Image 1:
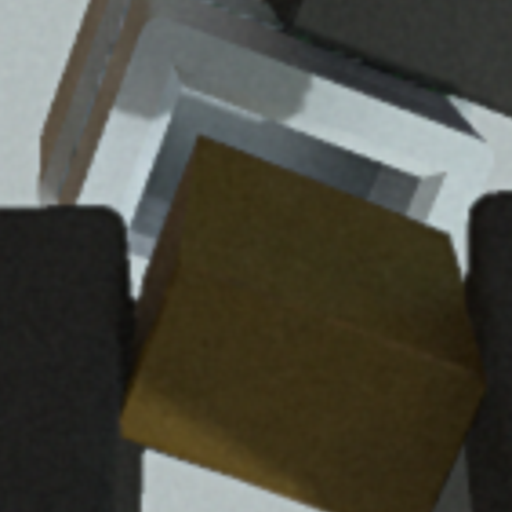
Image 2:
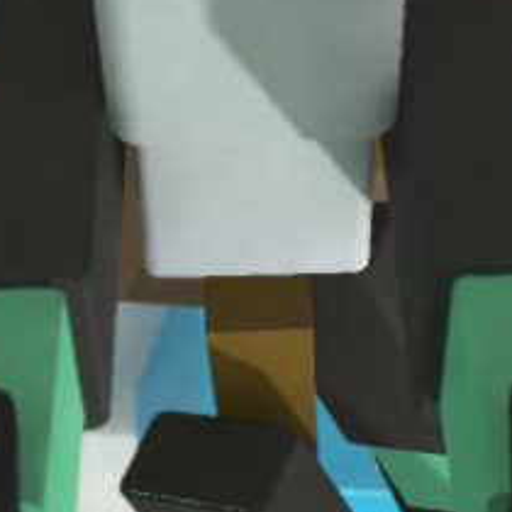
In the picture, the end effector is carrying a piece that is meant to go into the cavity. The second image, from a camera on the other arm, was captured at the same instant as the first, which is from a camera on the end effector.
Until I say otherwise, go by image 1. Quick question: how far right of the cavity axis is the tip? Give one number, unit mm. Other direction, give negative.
+0.1

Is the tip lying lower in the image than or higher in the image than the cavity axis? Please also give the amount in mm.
0.0 mm

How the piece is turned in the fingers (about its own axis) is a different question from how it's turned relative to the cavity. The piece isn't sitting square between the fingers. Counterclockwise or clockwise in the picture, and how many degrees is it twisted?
Clockwise, 24°

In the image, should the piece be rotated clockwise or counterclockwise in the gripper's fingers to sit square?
counterclockwise

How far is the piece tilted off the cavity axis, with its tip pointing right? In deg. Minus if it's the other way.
+5

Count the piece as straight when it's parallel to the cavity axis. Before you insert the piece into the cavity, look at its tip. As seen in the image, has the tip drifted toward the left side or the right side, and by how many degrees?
The right side, 5 degrees

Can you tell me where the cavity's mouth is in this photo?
(276, 207)

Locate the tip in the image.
(295, 254)

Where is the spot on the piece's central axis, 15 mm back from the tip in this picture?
(298, 322)

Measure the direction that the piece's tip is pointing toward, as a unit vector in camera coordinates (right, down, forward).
[0.00, -0.35, 0.94]

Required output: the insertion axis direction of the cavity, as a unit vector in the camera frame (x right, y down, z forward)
[-0.10, -0.34, 0.93]

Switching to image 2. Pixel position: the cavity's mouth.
(253, 162)

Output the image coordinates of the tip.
(255, 252)

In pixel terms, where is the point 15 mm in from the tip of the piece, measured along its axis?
(263, 338)

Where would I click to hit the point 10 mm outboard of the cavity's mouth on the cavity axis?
(255, 236)

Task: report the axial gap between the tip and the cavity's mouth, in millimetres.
12.3

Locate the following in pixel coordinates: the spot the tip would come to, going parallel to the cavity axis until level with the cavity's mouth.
(253, 162)

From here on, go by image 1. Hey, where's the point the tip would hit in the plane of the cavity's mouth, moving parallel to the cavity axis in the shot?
(277, 207)

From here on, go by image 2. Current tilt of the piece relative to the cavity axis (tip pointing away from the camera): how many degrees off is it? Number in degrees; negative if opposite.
-5
